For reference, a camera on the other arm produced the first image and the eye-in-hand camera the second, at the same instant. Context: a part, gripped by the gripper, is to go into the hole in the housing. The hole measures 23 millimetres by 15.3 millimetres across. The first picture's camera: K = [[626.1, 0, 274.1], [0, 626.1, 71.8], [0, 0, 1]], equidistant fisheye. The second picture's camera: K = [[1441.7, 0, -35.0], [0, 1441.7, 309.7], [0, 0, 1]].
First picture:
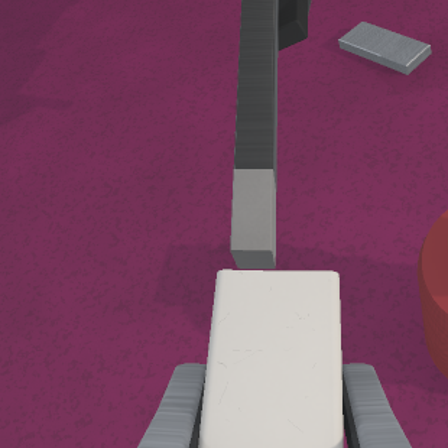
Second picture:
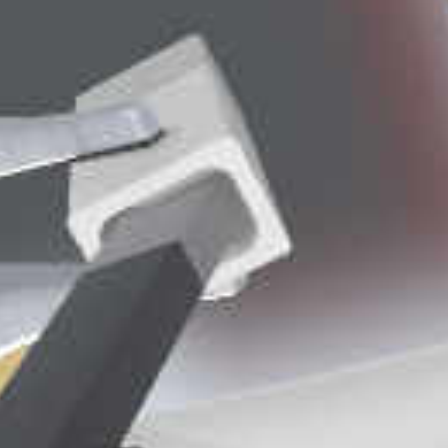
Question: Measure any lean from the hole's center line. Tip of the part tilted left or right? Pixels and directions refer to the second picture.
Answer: Right
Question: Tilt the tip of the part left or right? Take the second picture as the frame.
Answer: Left
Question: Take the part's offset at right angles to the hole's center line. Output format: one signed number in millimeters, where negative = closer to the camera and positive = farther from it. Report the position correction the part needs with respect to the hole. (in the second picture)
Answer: 6.1
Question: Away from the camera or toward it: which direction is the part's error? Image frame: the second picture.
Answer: Toward the camera.
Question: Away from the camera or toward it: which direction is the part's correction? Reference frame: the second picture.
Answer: Away from the camera.
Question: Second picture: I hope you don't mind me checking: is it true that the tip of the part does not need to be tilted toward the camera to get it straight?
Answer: Yes
